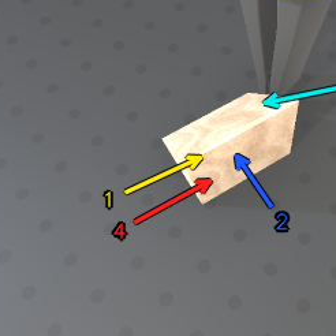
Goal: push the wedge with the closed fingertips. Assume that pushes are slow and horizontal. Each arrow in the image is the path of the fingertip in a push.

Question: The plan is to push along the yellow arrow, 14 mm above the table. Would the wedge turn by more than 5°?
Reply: No.

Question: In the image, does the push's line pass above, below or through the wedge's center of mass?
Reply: Through it

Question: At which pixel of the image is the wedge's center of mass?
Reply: (230, 141)

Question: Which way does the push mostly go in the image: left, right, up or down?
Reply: right

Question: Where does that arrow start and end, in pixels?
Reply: From (126, 192) to (200, 157)
